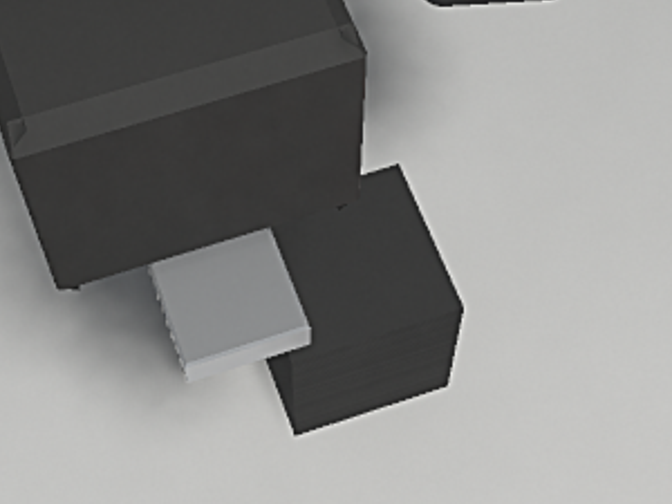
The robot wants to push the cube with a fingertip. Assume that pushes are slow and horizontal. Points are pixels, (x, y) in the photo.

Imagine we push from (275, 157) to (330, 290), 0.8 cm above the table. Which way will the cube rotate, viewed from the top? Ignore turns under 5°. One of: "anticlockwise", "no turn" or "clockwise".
no turn

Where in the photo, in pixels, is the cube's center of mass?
(345, 303)

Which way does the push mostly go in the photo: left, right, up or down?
down
